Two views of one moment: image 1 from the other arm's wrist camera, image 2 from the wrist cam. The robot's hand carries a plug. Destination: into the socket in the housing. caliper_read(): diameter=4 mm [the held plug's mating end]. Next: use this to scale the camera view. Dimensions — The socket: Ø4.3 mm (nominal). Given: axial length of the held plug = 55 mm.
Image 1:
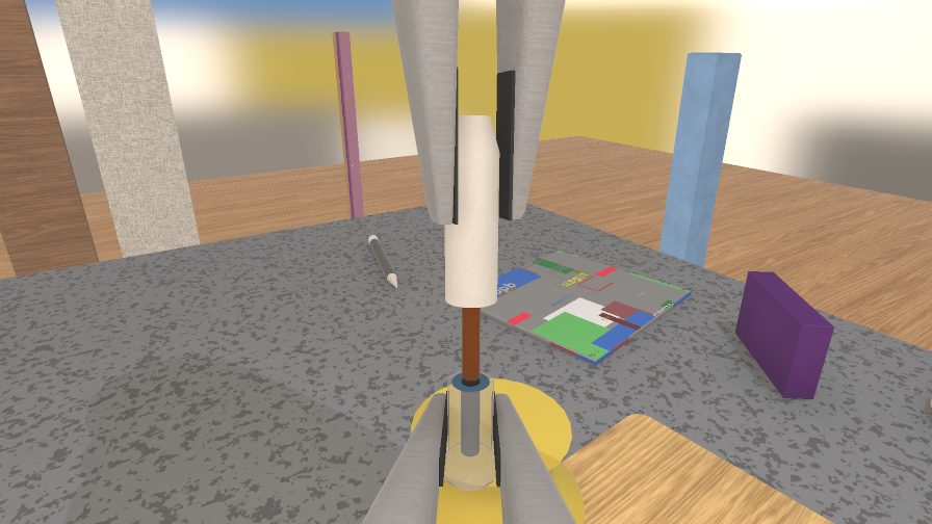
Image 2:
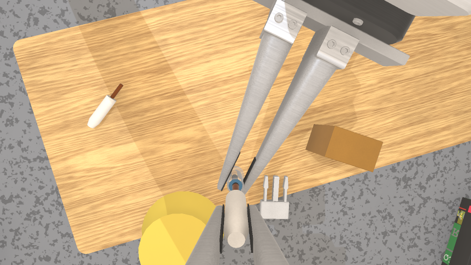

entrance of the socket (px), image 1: (470, 381)
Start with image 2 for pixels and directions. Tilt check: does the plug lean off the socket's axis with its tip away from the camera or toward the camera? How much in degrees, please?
toward, 4 degrees
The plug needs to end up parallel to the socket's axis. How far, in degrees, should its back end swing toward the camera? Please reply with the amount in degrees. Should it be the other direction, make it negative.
4
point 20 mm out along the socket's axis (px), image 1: (471, 296)
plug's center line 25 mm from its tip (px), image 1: (471, 267)
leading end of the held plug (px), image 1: (470, 378)
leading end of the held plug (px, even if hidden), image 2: (235, 186)
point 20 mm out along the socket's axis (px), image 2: (236, 197)
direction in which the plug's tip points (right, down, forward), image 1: [-0.01, 0.97, 0.23]
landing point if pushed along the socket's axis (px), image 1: (470, 381)
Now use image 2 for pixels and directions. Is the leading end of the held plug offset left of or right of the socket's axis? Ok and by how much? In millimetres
0.0 mm
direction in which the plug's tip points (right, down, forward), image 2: [-0.02, -0.18, 0.98]
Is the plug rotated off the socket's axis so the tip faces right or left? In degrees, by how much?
right, 2 degrees
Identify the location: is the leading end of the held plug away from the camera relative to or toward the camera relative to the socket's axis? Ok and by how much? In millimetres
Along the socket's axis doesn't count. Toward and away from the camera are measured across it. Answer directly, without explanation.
0.0 mm
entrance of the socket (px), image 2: (235, 185)
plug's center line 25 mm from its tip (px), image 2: (235, 205)
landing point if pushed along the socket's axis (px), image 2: (235, 185)
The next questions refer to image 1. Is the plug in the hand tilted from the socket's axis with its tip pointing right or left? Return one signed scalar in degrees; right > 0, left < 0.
0
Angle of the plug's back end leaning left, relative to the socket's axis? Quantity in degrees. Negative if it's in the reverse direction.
0
